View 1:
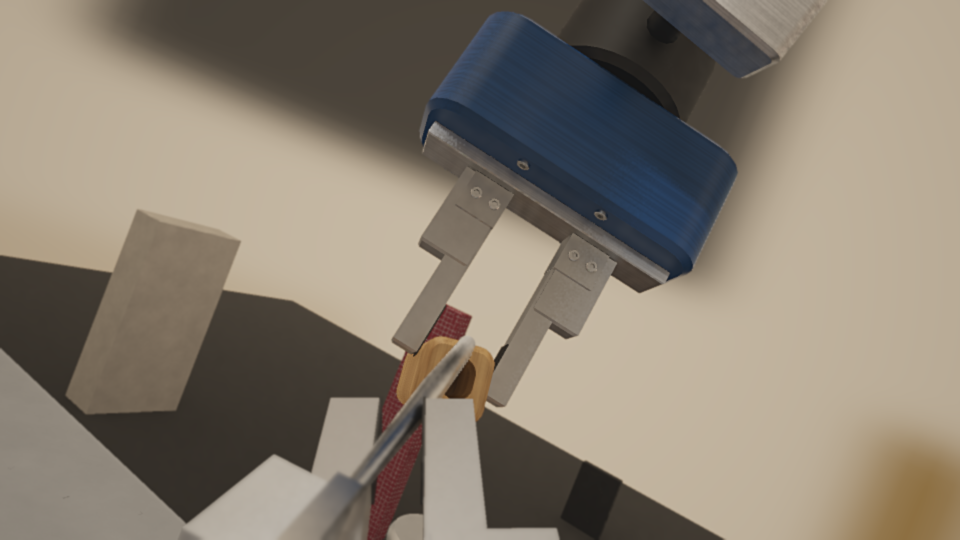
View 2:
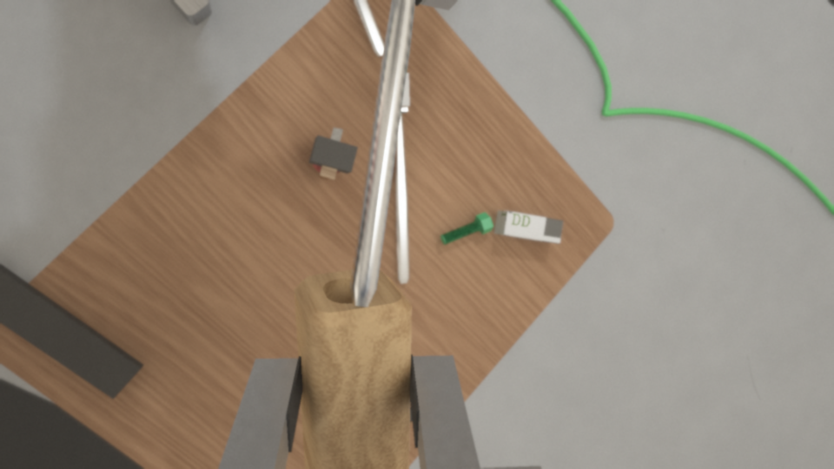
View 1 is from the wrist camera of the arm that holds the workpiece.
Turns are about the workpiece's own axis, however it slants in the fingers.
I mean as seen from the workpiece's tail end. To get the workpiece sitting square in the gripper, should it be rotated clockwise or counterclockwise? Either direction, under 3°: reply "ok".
Counterclockwise

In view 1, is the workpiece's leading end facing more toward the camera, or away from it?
Away

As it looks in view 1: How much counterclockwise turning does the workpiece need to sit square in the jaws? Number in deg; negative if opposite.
+22

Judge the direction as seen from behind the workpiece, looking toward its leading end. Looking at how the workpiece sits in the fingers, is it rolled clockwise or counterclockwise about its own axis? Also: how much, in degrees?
22° clockwise
